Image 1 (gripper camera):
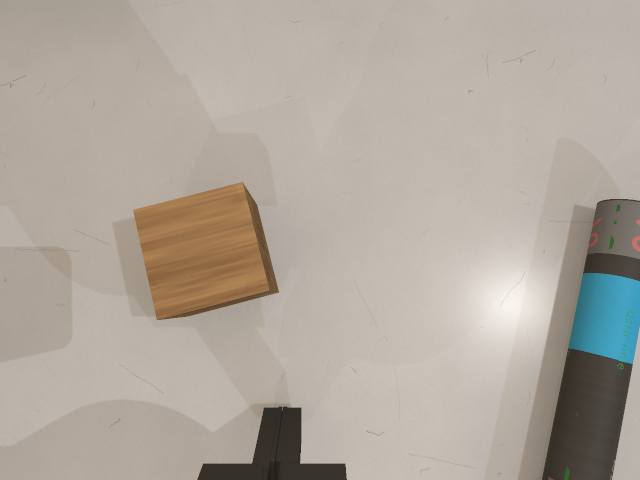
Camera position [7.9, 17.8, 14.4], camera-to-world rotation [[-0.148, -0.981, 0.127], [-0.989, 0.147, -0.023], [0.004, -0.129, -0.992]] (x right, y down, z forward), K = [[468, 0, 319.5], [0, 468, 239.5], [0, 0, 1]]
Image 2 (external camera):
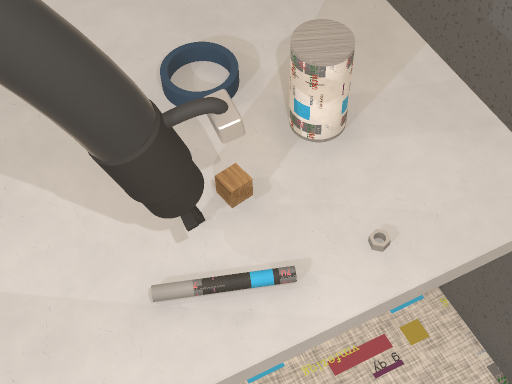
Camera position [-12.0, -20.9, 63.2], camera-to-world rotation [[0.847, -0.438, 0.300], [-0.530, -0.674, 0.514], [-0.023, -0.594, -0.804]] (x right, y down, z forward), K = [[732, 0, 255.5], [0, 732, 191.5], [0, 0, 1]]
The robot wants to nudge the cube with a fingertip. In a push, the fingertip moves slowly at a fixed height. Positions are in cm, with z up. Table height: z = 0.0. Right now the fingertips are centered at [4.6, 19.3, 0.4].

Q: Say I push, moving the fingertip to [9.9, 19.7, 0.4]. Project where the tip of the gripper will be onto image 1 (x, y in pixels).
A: [246, 242]

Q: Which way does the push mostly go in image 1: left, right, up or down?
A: up

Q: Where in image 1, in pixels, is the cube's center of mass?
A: [213, 255]

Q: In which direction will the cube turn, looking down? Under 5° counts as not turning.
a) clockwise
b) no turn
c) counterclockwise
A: c

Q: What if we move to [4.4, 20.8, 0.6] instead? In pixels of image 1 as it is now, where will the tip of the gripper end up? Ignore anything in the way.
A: [231, 441]

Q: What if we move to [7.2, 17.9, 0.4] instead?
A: [321, 324]
